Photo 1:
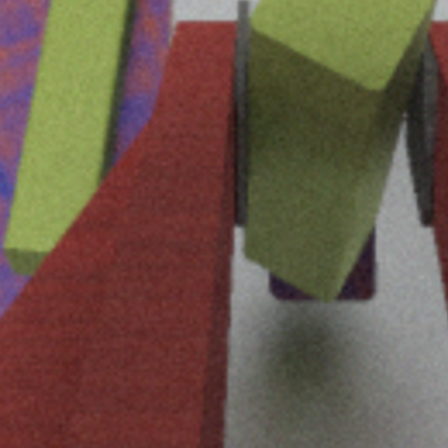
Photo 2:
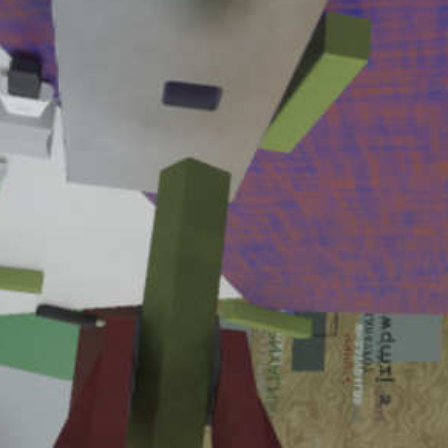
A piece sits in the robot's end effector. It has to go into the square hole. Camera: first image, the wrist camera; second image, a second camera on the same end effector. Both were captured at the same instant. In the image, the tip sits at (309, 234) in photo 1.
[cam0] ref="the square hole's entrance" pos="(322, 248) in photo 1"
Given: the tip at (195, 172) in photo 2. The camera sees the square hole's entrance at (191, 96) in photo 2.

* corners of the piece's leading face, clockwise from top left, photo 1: (288, 165), (379, 215), (331, 306), (238, 254)
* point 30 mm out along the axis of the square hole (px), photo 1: (330, 141)
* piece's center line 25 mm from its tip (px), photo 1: (323, 147)
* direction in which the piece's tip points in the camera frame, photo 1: [-0.03, 0.51, 0.86]
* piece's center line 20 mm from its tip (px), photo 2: (183, 275)
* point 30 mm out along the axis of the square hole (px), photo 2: (177, 242)
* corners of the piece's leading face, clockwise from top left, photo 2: (158, 171), (188, 156), (233, 174), (201, 187)
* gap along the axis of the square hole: 18 mm
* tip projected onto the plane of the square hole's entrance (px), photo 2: (203, 87)
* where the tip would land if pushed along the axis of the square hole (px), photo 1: (306, 290)
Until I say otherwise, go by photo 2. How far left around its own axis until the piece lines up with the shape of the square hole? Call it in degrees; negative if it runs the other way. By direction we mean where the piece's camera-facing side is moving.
29
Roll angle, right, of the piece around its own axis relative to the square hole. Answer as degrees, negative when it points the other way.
29
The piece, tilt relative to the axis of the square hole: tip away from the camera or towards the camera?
away
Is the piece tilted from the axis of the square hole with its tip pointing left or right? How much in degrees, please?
1 deg right
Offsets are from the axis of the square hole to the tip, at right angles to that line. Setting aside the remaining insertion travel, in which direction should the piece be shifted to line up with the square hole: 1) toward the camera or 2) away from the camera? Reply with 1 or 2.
2
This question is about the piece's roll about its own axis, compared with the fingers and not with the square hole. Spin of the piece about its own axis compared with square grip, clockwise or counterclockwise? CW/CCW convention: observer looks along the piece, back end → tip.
clockwise
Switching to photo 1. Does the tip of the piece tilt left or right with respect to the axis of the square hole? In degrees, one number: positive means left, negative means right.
2
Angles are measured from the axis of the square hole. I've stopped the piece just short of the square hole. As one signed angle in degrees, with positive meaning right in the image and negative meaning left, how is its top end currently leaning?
2°
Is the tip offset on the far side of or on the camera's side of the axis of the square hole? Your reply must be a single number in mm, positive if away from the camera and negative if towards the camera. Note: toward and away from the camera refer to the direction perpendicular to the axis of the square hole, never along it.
-5
